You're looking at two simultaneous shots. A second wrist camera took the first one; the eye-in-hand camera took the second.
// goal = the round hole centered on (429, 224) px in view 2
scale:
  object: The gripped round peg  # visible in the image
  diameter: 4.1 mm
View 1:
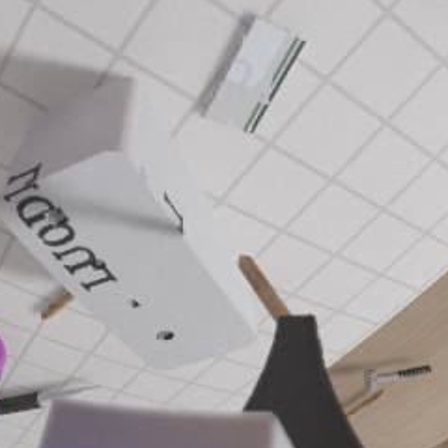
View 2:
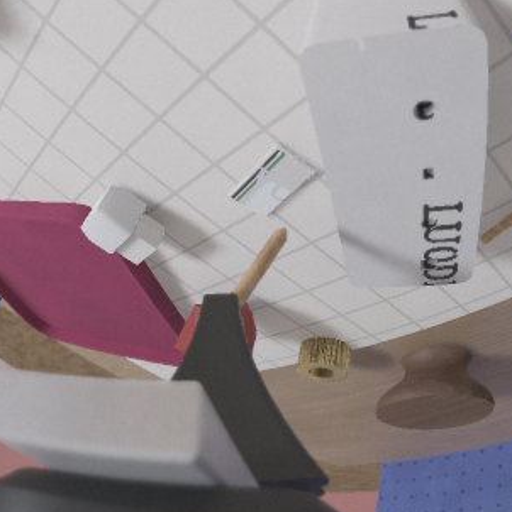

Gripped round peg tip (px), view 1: (241, 256)
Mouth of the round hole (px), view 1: (97, 264)
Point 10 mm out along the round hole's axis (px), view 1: (94, 294)
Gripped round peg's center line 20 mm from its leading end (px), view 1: (278, 310)
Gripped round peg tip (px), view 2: (285, 228)
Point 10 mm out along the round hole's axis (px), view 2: (431, 253)
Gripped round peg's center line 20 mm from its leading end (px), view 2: (246, 286)
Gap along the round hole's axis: 6.3 mm
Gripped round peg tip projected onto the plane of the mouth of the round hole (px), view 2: (289, 211)
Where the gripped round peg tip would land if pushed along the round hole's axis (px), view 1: (238, 238)
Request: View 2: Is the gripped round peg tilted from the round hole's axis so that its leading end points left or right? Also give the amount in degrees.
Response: Right, 18°
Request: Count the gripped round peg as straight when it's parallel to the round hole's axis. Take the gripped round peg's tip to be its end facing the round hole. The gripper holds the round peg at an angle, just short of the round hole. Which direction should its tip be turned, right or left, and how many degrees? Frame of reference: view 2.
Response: Left, 18 degrees
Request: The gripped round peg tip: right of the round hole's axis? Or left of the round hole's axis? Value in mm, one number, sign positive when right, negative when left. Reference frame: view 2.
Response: -38.3
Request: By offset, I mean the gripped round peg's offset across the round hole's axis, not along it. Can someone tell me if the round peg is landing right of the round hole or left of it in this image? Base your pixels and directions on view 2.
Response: It's landing left of it.
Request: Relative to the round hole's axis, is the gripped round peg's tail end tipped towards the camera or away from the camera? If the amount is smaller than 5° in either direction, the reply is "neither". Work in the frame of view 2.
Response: neither
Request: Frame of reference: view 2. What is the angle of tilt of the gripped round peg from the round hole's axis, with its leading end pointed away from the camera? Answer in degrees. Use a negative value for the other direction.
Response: 0
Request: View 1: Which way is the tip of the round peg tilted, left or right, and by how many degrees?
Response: Left, 17 degrees
